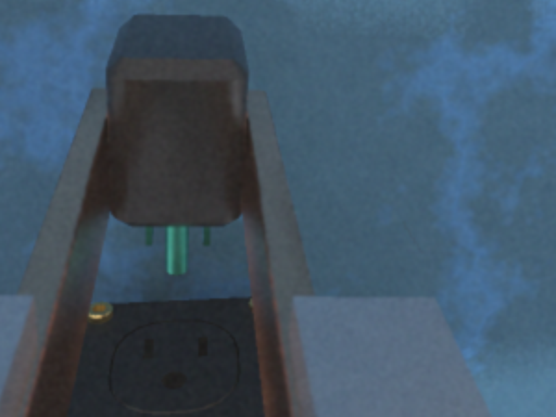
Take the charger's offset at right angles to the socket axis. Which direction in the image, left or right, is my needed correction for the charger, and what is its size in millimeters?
Left, 2.0 mm
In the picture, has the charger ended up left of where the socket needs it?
No
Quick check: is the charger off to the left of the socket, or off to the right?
It's off to the right.
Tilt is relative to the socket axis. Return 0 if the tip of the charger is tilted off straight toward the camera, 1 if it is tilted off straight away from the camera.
1
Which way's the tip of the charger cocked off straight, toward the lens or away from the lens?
Away
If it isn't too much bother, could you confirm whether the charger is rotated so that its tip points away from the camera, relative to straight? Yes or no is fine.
Yes
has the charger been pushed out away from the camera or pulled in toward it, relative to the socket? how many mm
pushed out away from the camera, 1.1 mm
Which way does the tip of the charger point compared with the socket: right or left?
Left
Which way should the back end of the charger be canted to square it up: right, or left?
It should be canted left.
